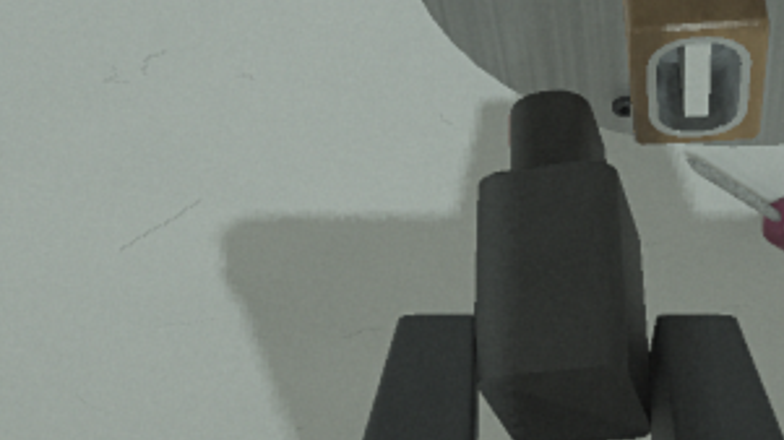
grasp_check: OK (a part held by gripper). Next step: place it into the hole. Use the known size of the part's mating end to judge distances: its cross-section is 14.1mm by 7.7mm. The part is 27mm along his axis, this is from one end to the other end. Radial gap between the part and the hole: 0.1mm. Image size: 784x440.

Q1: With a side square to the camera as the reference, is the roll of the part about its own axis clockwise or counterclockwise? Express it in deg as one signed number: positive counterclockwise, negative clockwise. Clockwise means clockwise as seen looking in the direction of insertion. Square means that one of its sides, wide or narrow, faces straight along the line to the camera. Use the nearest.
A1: 11.1
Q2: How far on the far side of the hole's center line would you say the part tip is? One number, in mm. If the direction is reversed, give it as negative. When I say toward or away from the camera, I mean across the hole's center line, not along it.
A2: 2.4
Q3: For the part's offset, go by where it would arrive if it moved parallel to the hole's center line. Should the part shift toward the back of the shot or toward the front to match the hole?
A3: Toward the front
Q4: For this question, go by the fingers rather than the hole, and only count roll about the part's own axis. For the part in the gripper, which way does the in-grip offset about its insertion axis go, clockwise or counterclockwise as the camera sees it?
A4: counterclockwise
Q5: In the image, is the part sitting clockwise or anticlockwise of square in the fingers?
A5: anticlockwise
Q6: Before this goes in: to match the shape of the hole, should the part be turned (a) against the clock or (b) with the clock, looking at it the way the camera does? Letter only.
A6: b
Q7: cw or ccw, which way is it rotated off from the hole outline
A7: ccw
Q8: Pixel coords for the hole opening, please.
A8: (698, 89)
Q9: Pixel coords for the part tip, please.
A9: (559, 131)
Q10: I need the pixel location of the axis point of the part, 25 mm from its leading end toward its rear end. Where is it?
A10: (566, 383)
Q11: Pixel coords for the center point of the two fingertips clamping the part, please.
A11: (565, 335)
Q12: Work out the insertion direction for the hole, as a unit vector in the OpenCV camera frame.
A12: [0.00, -0.75, 0.66]
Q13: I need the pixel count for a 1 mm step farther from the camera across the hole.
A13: 6.1
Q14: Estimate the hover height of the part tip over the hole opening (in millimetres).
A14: 2.1 mm
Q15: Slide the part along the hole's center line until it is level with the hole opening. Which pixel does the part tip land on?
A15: (558, 113)
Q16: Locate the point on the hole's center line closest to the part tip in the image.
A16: (700, 107)
